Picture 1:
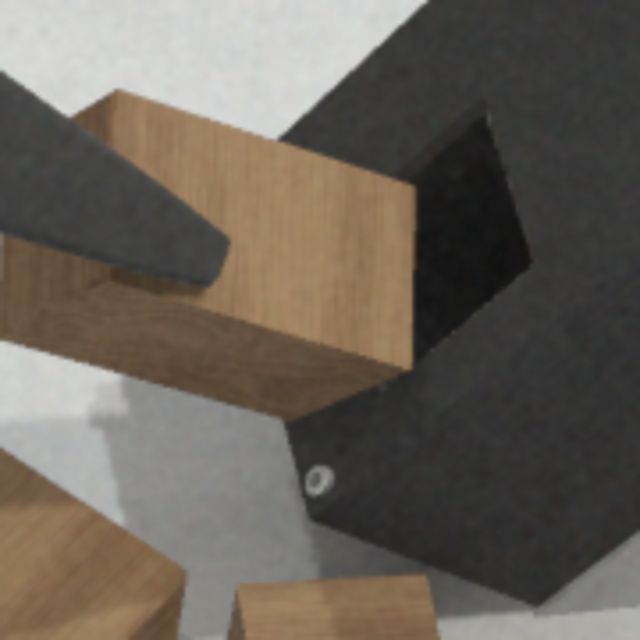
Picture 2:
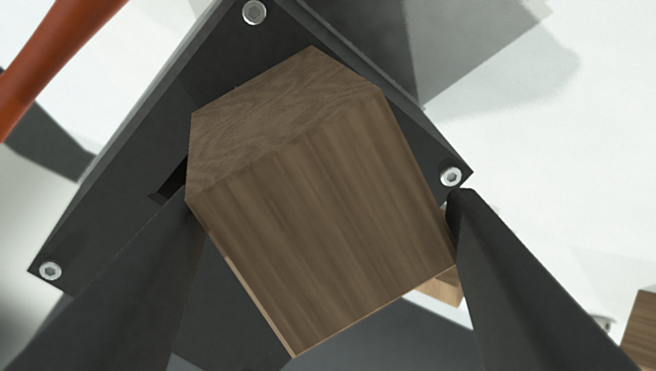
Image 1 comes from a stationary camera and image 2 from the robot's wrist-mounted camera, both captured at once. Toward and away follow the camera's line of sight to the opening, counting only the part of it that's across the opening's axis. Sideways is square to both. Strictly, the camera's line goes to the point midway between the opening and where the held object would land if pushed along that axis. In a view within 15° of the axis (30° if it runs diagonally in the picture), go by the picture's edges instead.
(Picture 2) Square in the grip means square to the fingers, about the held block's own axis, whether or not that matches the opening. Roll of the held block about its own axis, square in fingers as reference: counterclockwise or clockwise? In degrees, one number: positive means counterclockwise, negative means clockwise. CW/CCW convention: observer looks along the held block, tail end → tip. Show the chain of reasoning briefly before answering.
Across its tip, its midline runs from (230, 166) to (338, 105)
Square in the fingers, that would run from (221, 138) to (345, 133)
So it's rolled about 29° counterclockwise
Answer: 29
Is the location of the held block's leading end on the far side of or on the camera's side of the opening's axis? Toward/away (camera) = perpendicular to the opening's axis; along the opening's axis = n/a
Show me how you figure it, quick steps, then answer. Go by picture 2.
Picture 2: tip at (284, 135), opening at (248, 184)
Picture 1: tip at (354, 307), opening at (431, 244)
Let g be the gap along the axis, d the offset away from picture 2's camera, and s the offset to the right in picture 2
s ≈ 11.2 mm
In picture 2 it looks -14.1 mm out along the axis: 0.41 g + 0.91 d - 0.07 s = -14.1
In picture 1 it looks 8.3 mm out along the axis: 0.76 g + 0.07 d + 0.64 s = 8.3
Solving: g = 3.0 mm, d = -16.0 mm
Answer: camera's side
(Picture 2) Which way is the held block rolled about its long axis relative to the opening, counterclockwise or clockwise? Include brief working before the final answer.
Across its tip, its midline runs from (230, 166) to (338, 105)
Matched to the opening, that would run from (246, 183) to (324, 87)
So it's rolled about 22° clockwise
Answer: clockwise
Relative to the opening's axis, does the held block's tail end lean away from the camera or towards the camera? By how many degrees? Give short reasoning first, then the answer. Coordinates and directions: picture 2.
If it were straight, the held block would be seen about 20° from end-on
It's seen about 16° from end-on
Its tail end leans 20 - 16 = 4° towards the camera, so its tip points away from the camera
Answer: towards, 4°
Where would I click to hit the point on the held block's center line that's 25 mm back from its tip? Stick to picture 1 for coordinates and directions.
(252, 275)
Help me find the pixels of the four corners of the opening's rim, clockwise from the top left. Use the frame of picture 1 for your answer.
(342, 230), (478, 109), (526, 260), (385, 379)
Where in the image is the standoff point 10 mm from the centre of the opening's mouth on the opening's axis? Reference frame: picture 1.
(395, 228)
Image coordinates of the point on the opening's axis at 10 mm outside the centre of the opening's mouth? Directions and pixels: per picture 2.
(247, 198)
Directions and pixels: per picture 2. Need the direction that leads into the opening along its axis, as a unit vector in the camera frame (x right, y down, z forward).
[-0.11, -0.41, 0.91]
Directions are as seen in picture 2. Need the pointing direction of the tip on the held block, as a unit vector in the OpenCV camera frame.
[-0.19, -0.32, 0.93]
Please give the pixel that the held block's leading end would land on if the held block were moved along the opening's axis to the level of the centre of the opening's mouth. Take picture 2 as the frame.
(284, 132)
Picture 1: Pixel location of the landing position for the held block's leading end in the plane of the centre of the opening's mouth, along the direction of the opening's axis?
(365, 311)
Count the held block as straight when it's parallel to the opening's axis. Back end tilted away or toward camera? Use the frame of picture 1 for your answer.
away
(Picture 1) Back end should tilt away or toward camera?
toward
